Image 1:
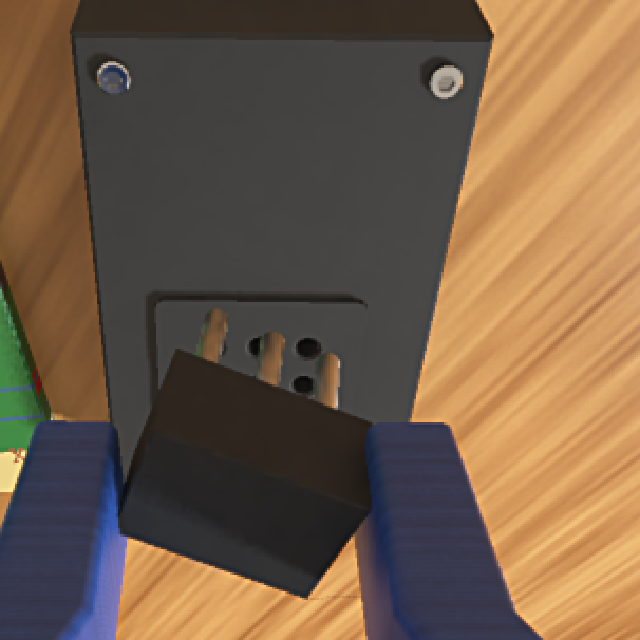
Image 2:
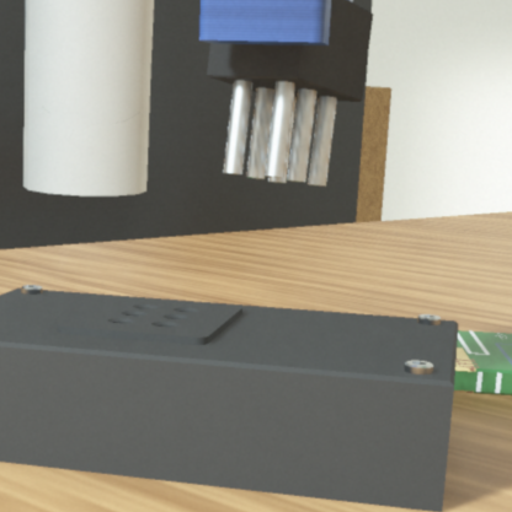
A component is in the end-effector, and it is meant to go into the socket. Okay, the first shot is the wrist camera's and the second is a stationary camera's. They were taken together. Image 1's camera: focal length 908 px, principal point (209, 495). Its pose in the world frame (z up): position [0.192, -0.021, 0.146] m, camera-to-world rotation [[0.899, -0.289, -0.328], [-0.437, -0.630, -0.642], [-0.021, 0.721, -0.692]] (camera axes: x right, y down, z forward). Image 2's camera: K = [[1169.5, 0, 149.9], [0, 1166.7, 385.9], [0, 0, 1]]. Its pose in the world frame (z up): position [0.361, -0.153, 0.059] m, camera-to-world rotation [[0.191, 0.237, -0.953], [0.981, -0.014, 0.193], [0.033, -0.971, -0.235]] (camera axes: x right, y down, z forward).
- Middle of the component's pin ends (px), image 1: (261, 363)
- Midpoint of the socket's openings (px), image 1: (258, 367)
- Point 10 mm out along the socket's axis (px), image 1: (259, 405)
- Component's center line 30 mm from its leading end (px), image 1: (236, 518)
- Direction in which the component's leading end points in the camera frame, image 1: [0.14, -0.68, 0.72]
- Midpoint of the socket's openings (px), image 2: (155, 315)
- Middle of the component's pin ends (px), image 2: (275, 179)
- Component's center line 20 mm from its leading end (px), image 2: (289, 61)
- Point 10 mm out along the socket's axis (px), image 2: (156, 260)
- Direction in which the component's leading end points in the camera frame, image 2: [-0.11, 0.98, 0.14]
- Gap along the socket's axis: 25 mm
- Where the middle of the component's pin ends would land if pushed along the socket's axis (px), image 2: (267, 323)
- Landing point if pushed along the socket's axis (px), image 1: (258, 262)
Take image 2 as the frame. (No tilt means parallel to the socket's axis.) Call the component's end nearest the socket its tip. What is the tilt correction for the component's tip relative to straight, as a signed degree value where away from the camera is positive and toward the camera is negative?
+6°
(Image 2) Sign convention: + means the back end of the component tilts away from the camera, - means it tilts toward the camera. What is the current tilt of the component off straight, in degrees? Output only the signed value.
+6
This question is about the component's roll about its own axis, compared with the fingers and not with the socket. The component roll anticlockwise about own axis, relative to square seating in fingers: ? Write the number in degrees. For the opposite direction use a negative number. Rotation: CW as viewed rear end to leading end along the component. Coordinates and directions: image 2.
-21
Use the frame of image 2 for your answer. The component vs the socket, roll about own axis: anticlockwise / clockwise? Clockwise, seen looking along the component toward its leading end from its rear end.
Clockwise
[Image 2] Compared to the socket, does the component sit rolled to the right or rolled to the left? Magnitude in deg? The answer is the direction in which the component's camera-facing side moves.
Left, 20°
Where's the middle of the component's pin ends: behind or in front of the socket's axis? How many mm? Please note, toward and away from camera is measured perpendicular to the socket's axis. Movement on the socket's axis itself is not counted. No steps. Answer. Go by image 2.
In front, 3 mm
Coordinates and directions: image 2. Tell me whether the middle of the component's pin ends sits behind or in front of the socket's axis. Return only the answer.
In front
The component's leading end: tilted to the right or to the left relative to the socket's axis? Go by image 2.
Left
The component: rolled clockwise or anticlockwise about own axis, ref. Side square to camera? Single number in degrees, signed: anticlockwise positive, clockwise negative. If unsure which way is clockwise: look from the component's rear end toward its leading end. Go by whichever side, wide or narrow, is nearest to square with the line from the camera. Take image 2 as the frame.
-28
